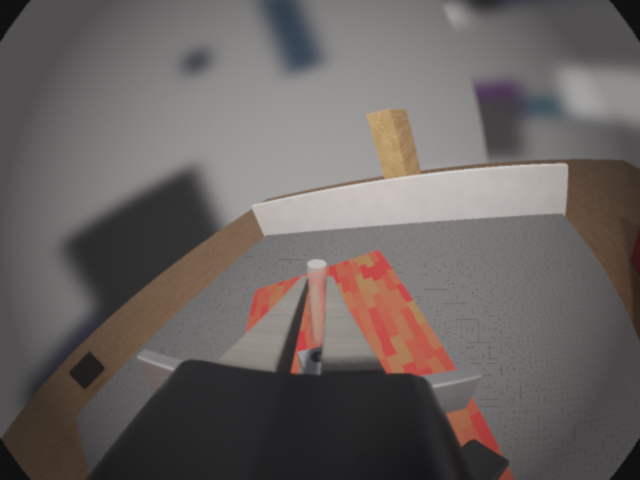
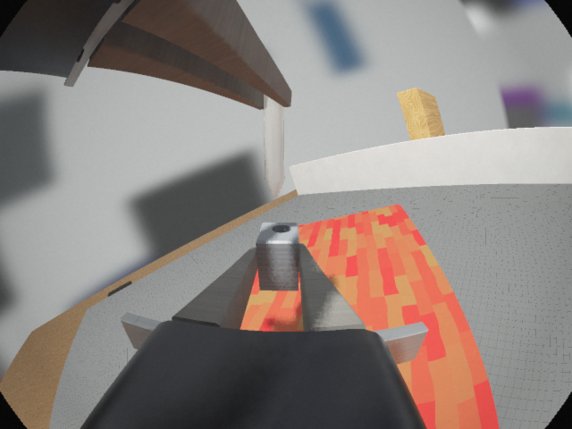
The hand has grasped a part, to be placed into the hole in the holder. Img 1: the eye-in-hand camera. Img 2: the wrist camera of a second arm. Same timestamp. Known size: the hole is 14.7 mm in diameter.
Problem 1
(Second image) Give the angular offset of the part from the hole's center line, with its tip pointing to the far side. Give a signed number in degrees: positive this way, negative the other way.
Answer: 0

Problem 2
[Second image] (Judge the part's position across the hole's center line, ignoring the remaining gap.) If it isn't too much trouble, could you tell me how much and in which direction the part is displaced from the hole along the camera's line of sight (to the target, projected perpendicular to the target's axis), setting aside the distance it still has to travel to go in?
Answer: 10 mm toward the camera

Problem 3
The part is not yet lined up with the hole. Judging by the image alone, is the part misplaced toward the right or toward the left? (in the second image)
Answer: Toward the left

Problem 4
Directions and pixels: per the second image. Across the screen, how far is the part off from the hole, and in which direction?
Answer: 4 mm to the left

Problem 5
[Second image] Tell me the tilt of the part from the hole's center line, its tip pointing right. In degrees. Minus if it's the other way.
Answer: 0
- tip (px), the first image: [317, 346]
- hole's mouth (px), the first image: [318, 356]
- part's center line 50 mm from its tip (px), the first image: [317, 300]
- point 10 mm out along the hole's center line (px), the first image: [318, 350]
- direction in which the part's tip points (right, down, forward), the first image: [0.00, 0.93, 0.37]
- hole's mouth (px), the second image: [281, 228]
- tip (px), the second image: [275, 196]
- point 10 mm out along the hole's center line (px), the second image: [281, 216]
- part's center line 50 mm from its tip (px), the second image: [273, 120]
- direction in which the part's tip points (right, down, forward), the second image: [0.01, 0.94, 0.33]
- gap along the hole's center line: 27 mm
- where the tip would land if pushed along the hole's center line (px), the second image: [276, 234]
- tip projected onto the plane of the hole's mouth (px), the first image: [318, 365]
